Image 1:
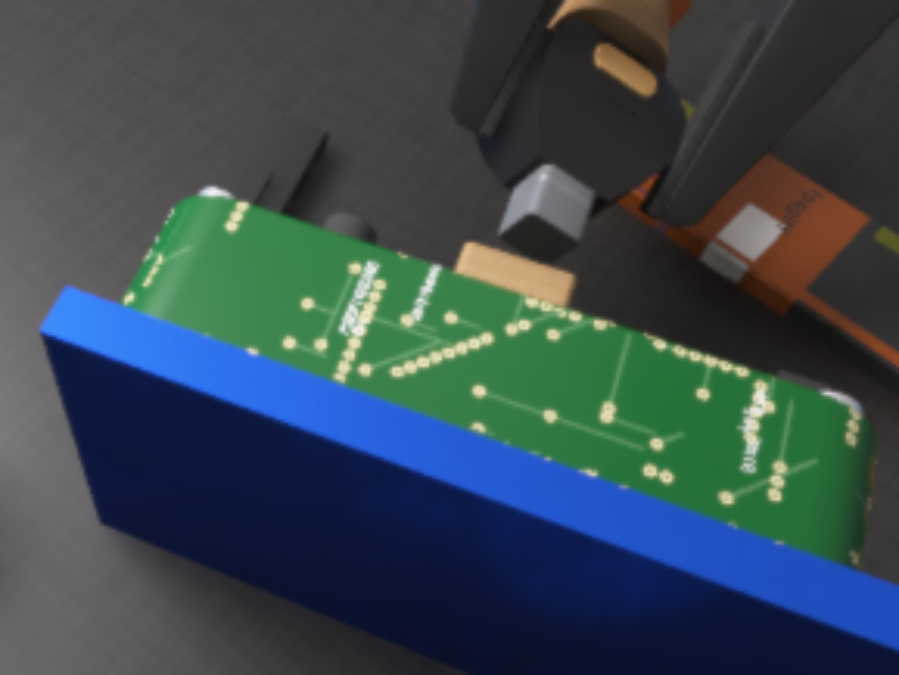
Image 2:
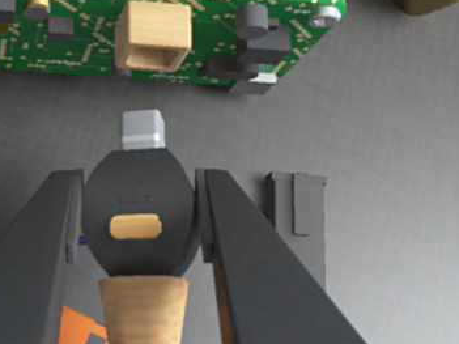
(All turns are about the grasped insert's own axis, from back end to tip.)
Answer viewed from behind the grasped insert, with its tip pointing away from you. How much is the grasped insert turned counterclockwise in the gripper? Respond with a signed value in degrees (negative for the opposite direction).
+11

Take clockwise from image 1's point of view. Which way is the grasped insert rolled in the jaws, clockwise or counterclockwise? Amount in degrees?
Clockwise, 11°
